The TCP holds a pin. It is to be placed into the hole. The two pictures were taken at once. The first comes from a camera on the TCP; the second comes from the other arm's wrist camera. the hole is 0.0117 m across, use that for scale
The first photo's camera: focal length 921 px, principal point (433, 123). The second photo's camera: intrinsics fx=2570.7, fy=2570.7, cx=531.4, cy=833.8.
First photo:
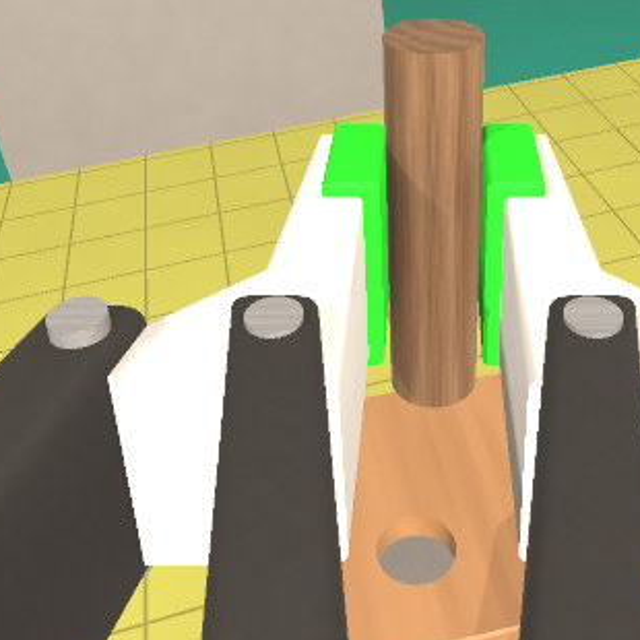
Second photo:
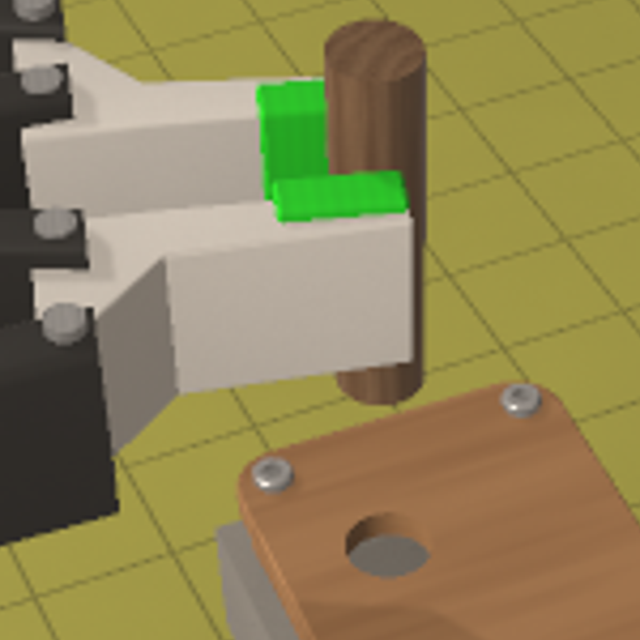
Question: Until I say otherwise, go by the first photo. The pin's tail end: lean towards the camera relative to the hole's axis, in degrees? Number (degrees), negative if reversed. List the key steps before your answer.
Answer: If it were straight, the pin would be seen about 48° from end-on
It's seen about 49° from end-on
Its tail end leans 49 - 48 = 1° farther from the camera, so its leading end points closer to the camera
Answer: -1

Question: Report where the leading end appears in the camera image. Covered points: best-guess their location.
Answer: (433, 377)

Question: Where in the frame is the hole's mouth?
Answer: (416, 549)

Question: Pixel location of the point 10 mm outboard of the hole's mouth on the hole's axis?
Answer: (415, 500)

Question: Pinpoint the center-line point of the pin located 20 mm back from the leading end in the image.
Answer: (433, 247)

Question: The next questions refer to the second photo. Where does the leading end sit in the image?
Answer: (380, 374)

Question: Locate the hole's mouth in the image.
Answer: (388, 544)

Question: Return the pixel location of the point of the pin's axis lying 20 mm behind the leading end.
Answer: (378, 246)

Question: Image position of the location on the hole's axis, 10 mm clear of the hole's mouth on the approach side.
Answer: (386, 491)

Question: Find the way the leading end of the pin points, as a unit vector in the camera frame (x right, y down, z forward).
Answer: [-0.03, 0.60, 0.80]

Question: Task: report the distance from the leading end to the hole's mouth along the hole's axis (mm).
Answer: 32.9

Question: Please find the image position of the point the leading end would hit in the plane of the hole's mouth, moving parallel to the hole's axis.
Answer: (388, 558)

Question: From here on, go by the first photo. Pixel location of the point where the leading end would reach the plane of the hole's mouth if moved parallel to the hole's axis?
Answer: (433, 551)
